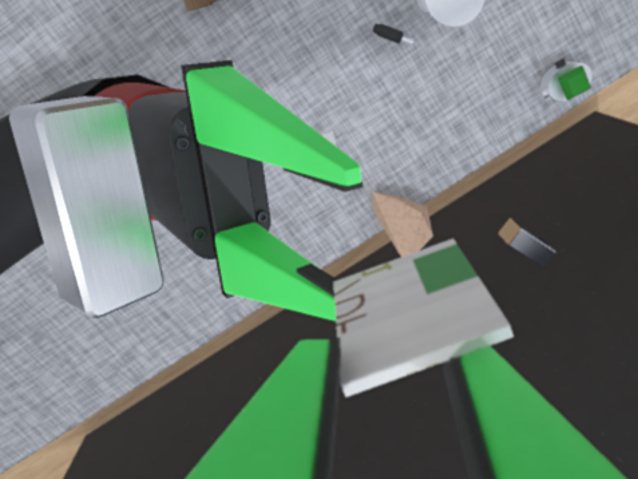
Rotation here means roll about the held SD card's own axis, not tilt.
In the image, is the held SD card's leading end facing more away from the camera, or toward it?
Away
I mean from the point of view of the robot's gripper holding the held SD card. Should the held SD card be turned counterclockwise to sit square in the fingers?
No
